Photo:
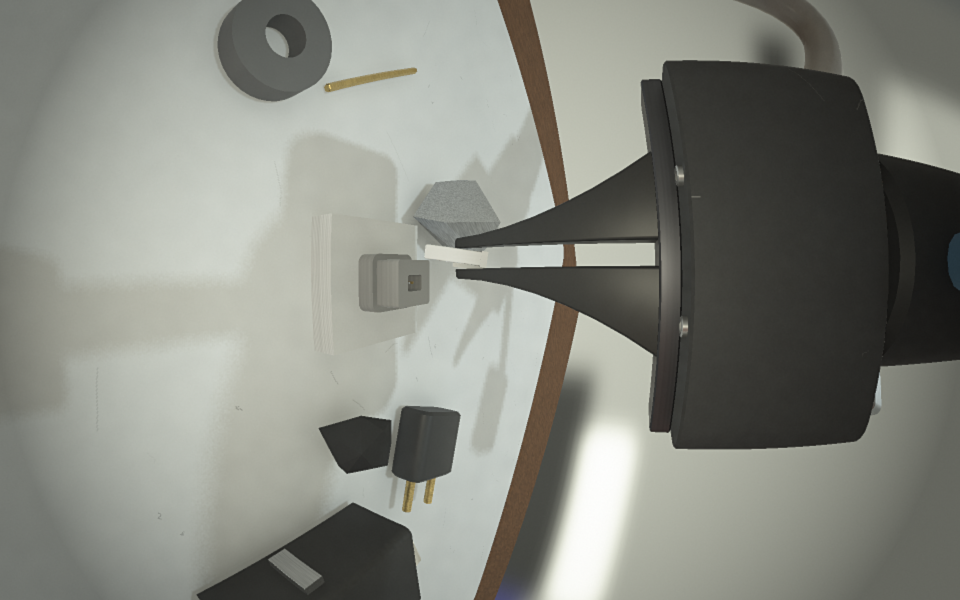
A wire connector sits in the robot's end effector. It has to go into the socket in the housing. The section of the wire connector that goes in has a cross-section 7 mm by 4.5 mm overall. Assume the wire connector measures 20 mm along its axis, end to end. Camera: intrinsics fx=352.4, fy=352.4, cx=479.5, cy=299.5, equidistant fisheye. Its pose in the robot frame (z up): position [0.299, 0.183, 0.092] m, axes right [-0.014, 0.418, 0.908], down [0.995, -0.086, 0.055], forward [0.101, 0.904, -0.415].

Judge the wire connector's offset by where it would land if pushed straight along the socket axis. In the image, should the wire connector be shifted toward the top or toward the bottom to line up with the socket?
Toward the bottom
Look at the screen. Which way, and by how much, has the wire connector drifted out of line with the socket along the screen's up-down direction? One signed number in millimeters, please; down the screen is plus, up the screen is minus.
-10 mm
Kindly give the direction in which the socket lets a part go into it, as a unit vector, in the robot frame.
[0.00, 0.00, -1.00]
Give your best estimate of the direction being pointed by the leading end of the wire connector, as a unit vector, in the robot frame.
[-0.13, -0.45, -0.88]
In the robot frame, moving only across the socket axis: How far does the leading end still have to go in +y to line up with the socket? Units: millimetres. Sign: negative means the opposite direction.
-1
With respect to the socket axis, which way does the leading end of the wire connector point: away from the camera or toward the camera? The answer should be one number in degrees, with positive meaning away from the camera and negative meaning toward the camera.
-27
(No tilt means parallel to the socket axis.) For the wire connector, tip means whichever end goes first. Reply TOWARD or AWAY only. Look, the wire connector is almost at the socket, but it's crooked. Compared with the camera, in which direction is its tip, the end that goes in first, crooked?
TOWARD
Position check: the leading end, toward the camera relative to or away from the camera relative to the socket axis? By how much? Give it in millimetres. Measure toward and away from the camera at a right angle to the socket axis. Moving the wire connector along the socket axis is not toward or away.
1 mm away
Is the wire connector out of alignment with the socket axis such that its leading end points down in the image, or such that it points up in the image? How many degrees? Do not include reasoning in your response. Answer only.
7° up
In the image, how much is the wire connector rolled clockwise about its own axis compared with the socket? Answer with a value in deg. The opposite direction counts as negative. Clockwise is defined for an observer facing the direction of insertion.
0
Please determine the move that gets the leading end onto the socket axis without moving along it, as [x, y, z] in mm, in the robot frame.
[10.3, -1.0, 0.0]
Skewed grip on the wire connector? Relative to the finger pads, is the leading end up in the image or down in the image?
Up
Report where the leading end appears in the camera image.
x=426, y=251
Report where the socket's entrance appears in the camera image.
x=414, y=282
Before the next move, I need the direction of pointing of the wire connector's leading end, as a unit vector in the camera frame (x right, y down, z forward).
[-0.99, -0.14, -0.05]
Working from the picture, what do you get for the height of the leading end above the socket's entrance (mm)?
4
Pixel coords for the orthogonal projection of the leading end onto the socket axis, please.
x=424, y=283
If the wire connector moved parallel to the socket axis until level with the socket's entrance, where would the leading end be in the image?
x=416, y=251
